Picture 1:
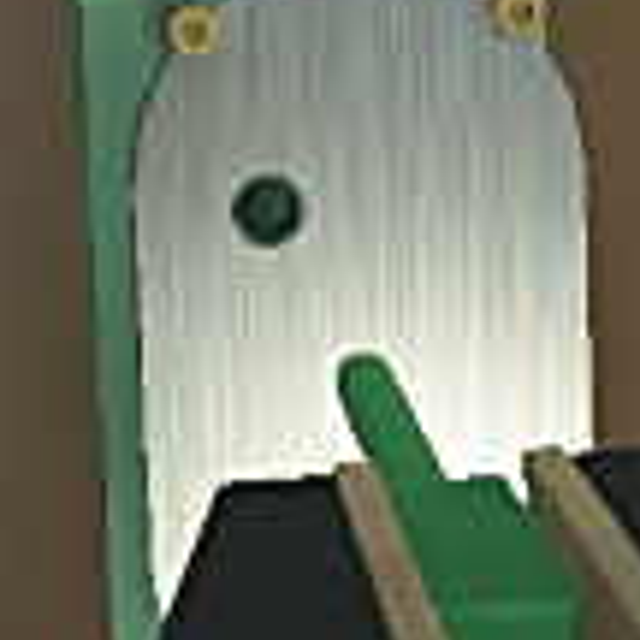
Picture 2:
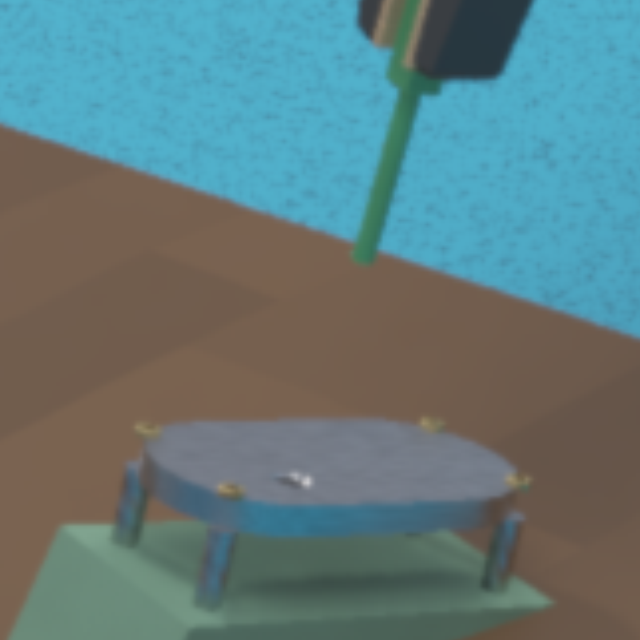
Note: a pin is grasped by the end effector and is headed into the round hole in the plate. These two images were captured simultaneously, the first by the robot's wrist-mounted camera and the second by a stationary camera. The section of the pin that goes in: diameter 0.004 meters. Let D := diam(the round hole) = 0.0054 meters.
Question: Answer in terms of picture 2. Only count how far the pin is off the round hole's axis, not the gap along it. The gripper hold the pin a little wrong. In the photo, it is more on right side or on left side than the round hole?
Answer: Right side
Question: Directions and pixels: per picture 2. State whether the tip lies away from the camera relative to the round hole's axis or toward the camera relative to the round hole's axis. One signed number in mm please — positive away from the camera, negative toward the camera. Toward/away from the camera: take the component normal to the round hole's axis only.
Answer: 3
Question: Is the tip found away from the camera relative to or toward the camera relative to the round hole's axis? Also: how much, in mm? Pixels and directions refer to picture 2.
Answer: 3 mm away
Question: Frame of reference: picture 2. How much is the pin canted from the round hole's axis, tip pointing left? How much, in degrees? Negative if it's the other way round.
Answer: 3
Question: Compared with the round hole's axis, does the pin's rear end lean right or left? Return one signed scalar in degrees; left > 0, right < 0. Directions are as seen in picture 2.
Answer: -3
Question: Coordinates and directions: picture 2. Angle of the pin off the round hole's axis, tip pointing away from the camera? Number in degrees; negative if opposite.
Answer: 3
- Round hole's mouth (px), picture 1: (269, 211)
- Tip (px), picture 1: (363, 380)
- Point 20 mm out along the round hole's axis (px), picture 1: (309, 256)
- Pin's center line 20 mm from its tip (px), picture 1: (406, 473)
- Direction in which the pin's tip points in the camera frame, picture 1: [-0.01, -0.11, 0.99]
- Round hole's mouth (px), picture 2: (291, 479)
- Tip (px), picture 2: (362, 261)
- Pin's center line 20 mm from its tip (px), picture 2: (394, 150)
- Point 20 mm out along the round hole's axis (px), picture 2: (316, 367)
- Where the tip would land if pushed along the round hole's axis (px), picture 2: (313, 478)
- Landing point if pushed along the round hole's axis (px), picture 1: (274, 266)
